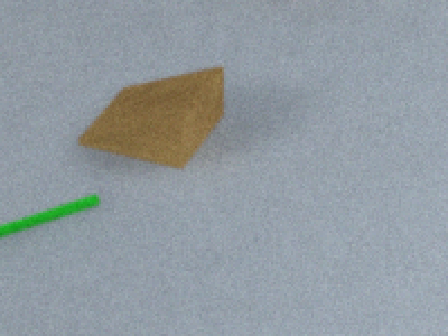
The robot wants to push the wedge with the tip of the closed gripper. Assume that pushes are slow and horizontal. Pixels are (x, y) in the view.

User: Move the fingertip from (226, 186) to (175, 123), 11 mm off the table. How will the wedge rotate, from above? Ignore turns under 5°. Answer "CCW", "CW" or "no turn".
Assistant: CW
